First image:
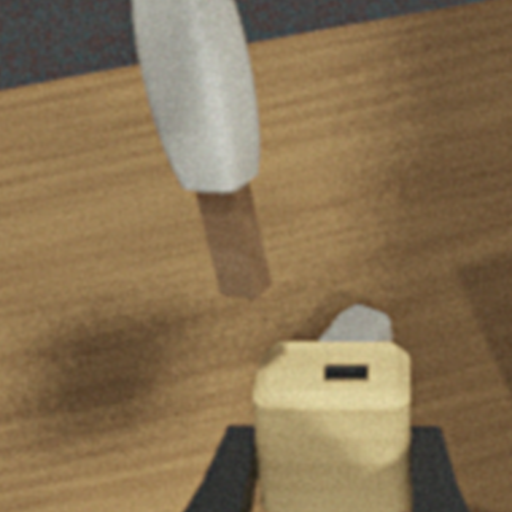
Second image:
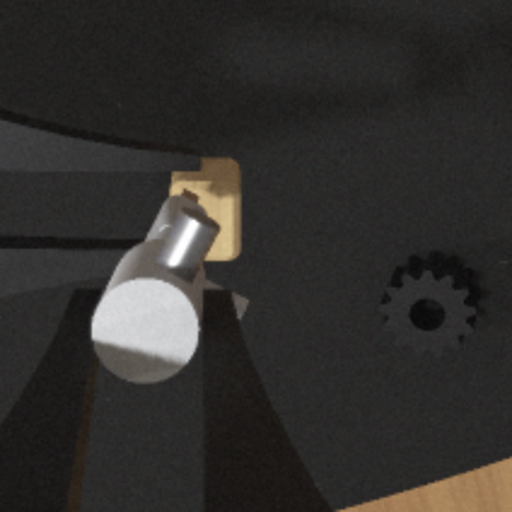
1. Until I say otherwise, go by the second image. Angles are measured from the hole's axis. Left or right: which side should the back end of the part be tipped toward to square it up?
Right
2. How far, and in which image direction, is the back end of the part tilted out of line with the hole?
2° to the left
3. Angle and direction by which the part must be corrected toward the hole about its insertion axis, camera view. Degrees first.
27° counterclockwise
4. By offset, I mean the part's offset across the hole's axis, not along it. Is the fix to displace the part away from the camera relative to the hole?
Yes
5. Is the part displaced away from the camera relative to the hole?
No
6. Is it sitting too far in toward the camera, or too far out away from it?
Too far in toward the camera
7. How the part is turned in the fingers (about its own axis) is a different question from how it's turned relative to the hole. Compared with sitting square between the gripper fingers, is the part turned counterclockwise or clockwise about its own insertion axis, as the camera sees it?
Clockwise
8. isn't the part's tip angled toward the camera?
no
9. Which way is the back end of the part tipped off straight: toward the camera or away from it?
The back end is tipped toward the camera.
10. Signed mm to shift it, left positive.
-2.7 mm
